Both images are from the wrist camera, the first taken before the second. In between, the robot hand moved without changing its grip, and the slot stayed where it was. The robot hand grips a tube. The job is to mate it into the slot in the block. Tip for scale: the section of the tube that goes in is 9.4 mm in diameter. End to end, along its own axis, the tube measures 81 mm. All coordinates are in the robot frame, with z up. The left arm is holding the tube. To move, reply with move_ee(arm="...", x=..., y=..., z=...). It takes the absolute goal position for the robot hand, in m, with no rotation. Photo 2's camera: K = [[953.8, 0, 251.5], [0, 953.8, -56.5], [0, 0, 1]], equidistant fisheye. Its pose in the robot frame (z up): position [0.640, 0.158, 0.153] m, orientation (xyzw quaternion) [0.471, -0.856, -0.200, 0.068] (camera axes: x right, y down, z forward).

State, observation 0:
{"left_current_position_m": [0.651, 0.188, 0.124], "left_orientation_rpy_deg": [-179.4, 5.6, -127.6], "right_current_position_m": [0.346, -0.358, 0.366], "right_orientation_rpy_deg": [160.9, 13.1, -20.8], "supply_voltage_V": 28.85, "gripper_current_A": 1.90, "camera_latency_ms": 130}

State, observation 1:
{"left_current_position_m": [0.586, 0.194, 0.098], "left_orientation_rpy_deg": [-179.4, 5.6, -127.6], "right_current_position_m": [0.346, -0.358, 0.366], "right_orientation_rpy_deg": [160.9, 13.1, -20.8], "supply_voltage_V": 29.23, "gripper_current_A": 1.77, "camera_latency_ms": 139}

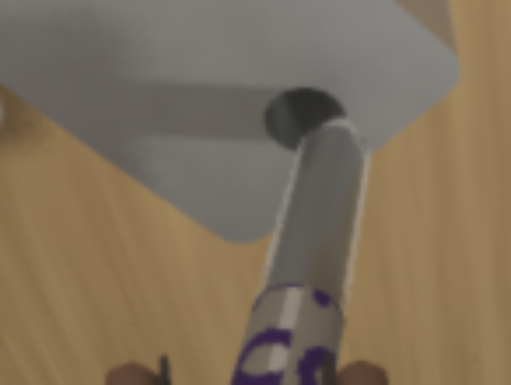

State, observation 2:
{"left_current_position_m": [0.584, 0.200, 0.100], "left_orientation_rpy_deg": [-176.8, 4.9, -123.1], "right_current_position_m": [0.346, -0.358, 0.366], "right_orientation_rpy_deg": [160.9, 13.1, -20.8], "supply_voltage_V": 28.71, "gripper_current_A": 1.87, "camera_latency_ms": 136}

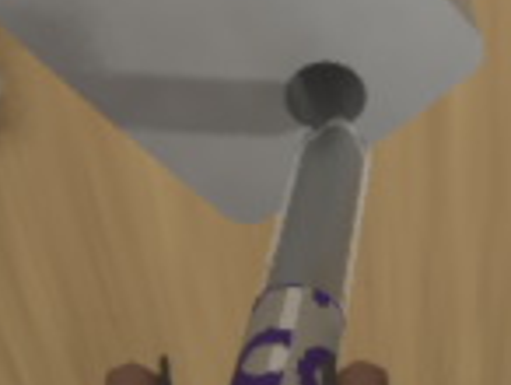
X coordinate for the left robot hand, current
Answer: 0.584

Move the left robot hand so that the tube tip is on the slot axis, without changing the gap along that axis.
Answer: move_ee(arm="left", x=0.587, y=0.201, z=0.100)

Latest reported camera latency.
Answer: 136 ms

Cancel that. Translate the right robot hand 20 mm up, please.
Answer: move_ee(arm="right", x=0.346, y=-0.358, z=0.386)
